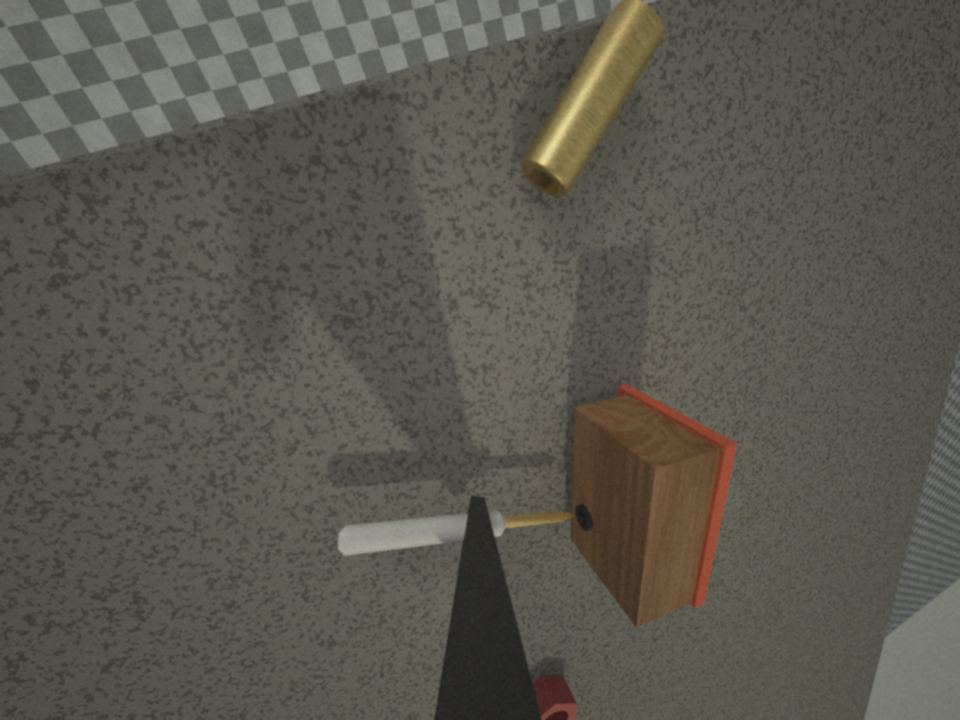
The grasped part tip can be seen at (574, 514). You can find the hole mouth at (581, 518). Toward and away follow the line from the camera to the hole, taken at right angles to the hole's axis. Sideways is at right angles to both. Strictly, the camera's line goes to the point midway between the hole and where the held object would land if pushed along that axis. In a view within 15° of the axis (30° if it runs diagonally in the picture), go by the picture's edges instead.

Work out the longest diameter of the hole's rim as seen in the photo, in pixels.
18 px
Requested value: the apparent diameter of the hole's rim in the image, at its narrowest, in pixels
7 px
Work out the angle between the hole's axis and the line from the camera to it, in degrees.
65°
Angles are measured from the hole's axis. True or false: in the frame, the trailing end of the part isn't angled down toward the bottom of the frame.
True
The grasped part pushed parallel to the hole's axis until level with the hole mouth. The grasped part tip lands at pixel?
(579, 512)
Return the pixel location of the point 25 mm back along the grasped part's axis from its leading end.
(516, 521)
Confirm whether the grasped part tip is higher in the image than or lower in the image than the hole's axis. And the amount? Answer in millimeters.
higher, 2.1 mm
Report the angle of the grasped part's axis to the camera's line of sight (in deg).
56°
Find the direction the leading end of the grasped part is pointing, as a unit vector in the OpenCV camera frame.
[0.93, 0.05, 0.36]
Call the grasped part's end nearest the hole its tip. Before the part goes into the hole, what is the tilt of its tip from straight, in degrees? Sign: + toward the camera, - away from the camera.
-10°
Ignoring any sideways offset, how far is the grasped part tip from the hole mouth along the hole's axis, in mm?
2.5 mm
